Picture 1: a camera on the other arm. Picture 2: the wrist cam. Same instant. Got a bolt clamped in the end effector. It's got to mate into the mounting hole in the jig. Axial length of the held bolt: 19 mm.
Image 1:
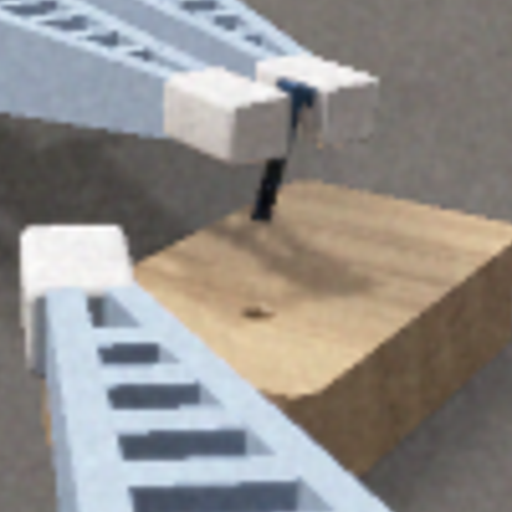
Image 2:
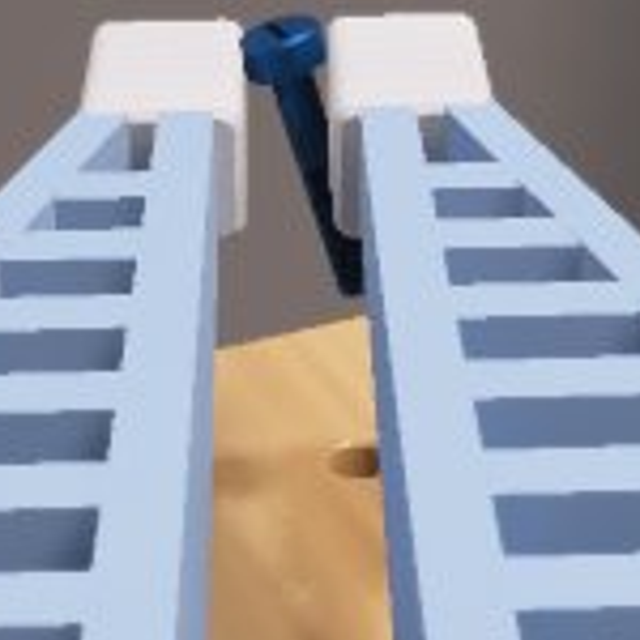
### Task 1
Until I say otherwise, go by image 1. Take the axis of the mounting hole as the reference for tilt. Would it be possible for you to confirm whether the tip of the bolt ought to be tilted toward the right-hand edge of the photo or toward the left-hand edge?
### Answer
It ought to be tilted toward the right-hand edge.

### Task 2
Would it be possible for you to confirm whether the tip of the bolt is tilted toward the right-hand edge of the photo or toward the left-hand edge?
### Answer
It is tilted toward the left-hand edge.

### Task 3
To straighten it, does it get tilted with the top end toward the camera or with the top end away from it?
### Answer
Top toward

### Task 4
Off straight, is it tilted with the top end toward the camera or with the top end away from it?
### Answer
Top away
